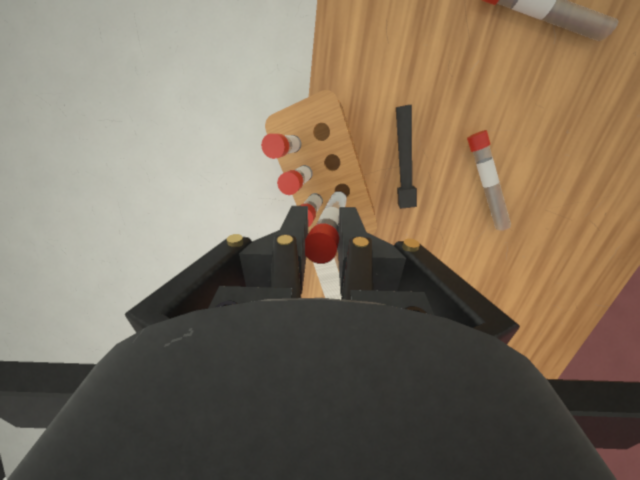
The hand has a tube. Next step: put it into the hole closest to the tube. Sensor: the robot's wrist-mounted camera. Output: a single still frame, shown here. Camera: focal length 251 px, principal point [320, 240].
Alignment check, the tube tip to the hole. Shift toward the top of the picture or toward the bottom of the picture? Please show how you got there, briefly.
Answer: Tip at [338, 199], hole at [342, 191]
Gap along the axis ≈ 17.8 mm
Pushed straight in, it lands at [340, 193]
Its miss has a component of 2.2 px toward the bottom of the picture
Scale that way ≈ 1.47 px/mm
Offset = 2.2 / 1.47 = 1.5 mm
So: up

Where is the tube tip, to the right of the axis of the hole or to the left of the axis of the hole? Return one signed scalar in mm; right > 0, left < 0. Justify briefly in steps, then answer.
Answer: Tip at [338, 199], hole at [342, 191]
Gap along the axis ≈ 17.8 mm
Pushed straight in, it lands at [340, 193]
Its miss has a component of 1.3 px left
Scale that way ≈ 1.47 px/mm
Offset = 1.3 / 1.47 = 0.9 mm
So: -0.9

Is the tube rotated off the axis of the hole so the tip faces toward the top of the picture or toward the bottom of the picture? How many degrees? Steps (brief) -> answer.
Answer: Tip at [338, 199]
50 mm back along its center line: [328, 226]
If it were straight, that would be at [328, 226]
The difference has a component of 0.0 px toward the bottom of the picture
At about 2.18 px/mm, that's 0.0 / 2.18 = 0.0 mm
Its rear end leans asin(0.0 / 50) = 0° that way
So: 0 degrees
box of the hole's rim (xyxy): [334, 183, 350, 199]
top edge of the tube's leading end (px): [338, 192]
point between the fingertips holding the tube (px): [323, 224]
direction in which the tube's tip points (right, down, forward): [0.16, -0.38, 0.91]
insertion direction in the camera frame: [0.16, -0.38, 0.91]
